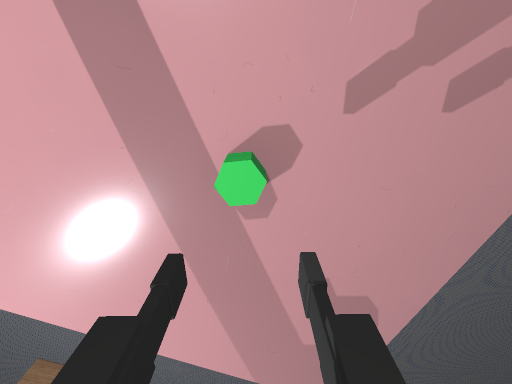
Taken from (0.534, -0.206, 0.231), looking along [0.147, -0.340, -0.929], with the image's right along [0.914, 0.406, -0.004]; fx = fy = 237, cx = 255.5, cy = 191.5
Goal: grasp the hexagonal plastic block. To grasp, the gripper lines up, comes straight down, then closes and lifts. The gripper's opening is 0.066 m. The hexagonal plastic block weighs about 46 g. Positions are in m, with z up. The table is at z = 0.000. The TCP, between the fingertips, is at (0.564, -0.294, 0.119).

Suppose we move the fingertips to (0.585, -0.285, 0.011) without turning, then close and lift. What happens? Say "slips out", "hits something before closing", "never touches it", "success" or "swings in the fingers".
hits something before closing

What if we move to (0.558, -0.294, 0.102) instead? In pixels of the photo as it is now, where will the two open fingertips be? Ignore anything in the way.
(185, 249) and (287, 248)

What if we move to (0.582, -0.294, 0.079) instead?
(223, 241) and (311, 240)

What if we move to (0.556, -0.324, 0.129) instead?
(153, 314) and (267, 313)

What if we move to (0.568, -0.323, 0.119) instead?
(178, 305) and (283, 304)

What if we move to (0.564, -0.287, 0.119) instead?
(189, 259) and (304, 258)

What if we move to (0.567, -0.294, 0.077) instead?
(205, 232) and (293, 231)

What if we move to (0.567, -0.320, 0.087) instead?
(191, 266) and (279, 265)

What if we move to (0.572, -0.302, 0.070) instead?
(209, 239) and (293, 238)
